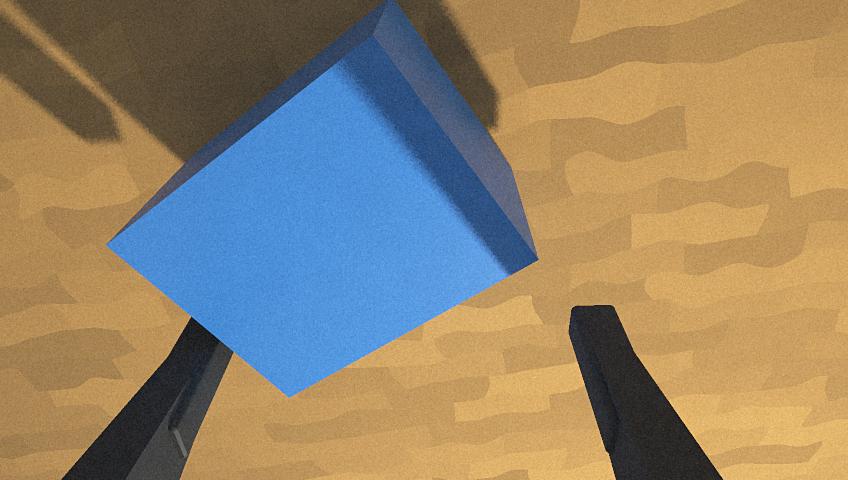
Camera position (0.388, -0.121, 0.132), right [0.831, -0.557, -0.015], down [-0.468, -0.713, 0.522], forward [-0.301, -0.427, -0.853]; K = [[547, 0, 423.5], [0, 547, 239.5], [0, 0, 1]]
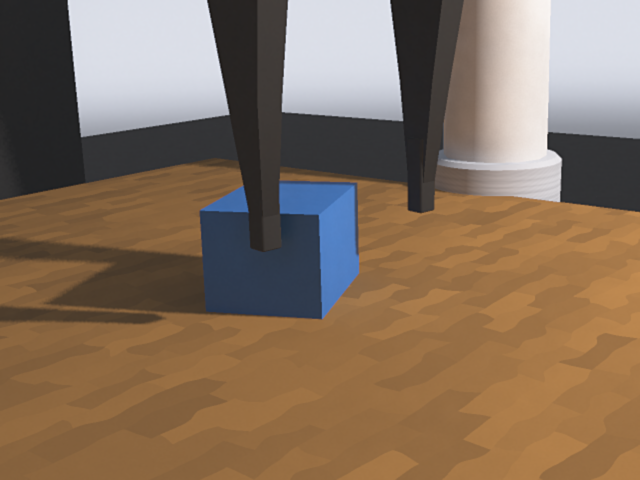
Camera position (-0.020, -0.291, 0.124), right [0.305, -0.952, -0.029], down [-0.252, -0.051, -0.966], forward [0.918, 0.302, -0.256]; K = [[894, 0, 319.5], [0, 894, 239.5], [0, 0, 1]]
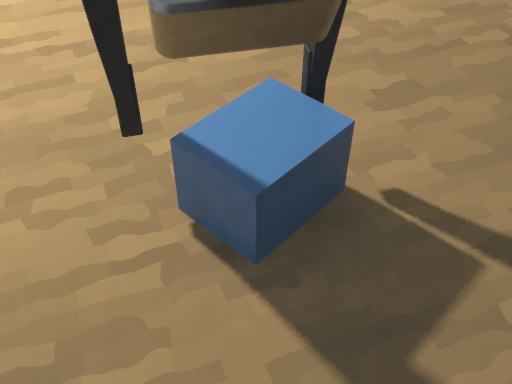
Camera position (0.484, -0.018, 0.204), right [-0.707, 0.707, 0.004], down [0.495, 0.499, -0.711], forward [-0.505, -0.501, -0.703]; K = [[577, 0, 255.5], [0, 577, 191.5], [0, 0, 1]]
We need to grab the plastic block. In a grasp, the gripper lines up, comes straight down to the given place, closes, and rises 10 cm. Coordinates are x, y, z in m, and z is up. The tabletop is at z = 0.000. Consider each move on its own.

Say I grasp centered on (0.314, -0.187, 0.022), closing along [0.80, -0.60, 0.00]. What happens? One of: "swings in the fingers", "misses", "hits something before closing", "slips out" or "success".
slips out

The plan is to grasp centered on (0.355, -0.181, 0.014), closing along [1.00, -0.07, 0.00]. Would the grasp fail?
Yes

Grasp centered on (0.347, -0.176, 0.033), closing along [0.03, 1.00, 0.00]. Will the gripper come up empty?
Yes.

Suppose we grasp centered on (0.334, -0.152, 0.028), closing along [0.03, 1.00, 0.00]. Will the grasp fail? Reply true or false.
false
